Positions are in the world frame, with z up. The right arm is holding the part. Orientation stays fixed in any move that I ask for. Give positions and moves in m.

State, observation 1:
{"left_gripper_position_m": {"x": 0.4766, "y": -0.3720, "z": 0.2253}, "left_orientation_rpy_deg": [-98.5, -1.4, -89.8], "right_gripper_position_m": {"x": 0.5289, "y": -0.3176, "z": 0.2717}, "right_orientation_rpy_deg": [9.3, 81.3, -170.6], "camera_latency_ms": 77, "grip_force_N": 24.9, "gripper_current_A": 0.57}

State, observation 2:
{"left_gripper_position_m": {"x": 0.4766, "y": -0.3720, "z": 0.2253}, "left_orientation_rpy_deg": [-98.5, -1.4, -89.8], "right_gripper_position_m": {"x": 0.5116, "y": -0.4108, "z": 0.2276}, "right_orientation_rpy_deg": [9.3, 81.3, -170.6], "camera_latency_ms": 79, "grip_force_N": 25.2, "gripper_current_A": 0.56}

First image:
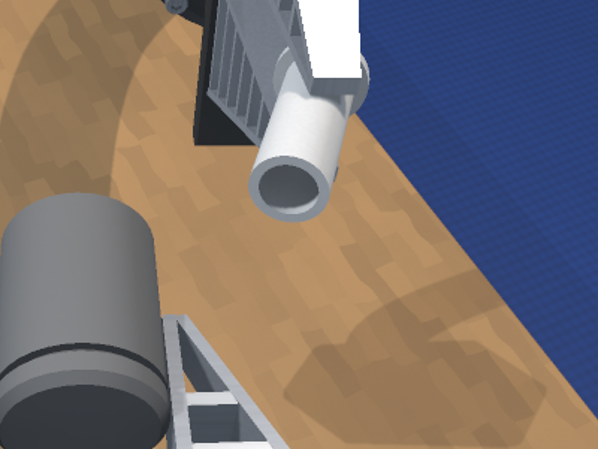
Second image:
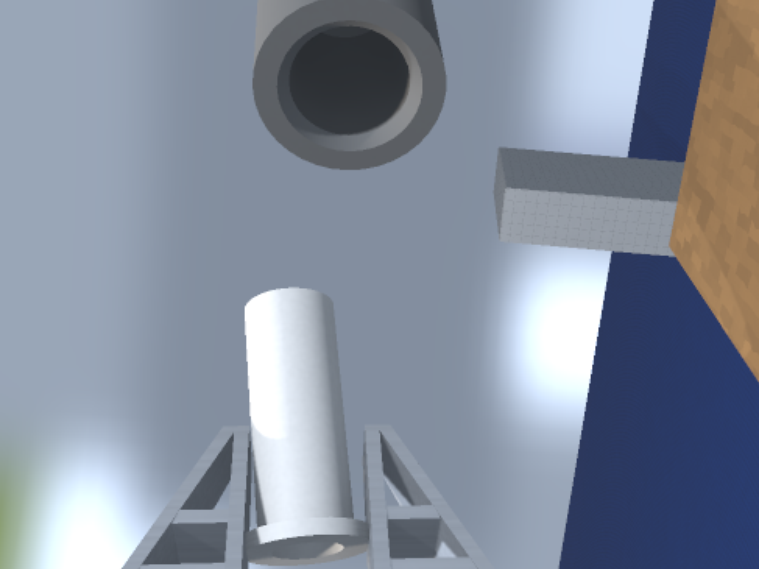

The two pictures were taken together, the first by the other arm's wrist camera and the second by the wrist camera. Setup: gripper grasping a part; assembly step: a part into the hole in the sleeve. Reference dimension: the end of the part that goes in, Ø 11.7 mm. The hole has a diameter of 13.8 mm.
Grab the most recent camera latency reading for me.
79 ms
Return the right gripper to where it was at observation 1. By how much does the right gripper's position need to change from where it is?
{"x": 0.0173, "y": 0.0932, "z": 0.0441}
